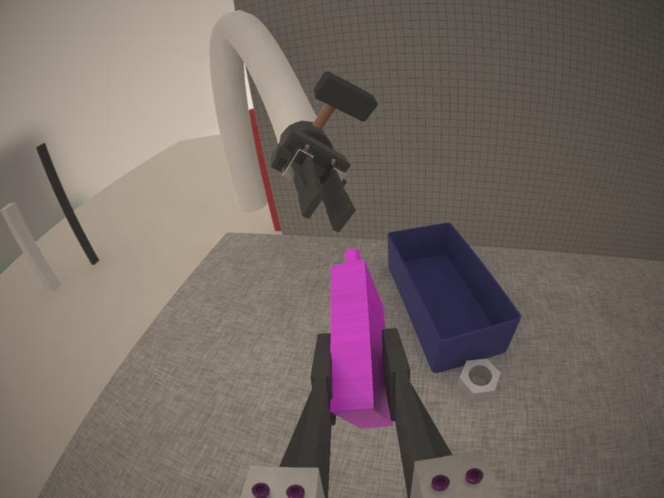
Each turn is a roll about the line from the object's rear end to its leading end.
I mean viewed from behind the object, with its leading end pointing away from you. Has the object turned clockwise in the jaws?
no

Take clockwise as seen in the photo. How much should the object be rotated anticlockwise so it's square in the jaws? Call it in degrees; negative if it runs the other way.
-13

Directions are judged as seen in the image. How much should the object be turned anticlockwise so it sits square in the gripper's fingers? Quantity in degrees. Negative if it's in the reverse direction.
-13
